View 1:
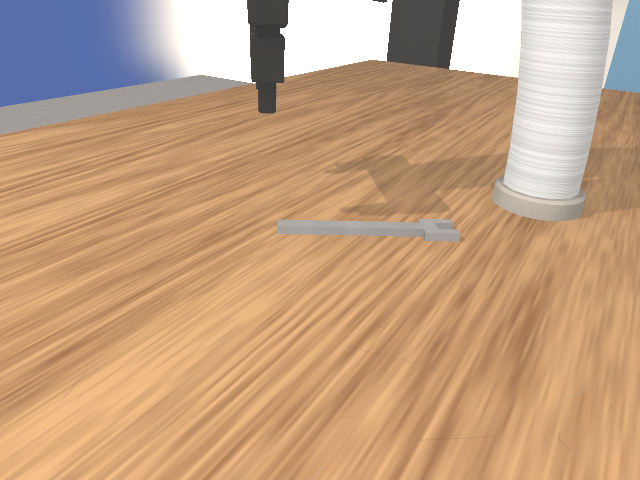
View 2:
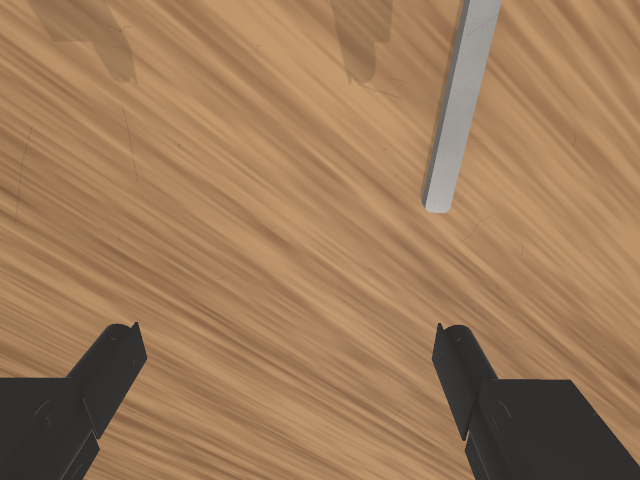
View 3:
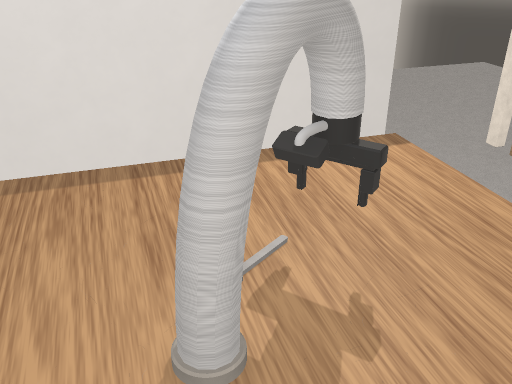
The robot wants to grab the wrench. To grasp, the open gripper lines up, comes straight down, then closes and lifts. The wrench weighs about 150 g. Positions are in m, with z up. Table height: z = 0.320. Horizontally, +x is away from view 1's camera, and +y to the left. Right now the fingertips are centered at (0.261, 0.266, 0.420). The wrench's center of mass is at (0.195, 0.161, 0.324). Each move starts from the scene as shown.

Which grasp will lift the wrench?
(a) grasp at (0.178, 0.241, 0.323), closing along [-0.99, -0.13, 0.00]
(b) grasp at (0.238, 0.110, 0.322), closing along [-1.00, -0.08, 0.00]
(a)

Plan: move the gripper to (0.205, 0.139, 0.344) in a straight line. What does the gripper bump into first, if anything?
Nothing

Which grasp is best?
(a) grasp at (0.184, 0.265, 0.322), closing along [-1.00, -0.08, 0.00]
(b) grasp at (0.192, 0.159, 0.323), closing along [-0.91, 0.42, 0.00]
(b)

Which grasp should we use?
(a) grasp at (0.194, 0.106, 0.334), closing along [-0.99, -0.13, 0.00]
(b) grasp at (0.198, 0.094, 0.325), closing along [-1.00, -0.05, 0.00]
(b)

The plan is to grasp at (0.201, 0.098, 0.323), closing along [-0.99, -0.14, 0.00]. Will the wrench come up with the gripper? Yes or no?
Yes

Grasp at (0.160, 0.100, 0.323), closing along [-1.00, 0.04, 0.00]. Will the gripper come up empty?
Yes.

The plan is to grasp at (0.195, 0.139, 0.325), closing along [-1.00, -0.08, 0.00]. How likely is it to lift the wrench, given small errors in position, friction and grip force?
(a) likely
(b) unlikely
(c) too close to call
a

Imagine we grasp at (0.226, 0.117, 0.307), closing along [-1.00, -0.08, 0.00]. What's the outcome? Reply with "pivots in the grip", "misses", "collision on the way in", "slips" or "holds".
collision on the way in
